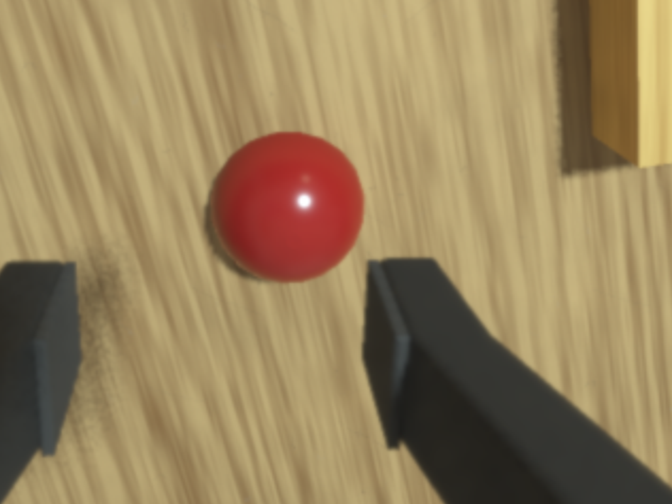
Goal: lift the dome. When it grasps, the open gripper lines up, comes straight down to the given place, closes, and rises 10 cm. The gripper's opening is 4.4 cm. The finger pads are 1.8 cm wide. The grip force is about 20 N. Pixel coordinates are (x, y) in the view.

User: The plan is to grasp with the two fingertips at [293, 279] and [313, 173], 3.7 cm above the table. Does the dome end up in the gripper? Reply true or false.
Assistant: false
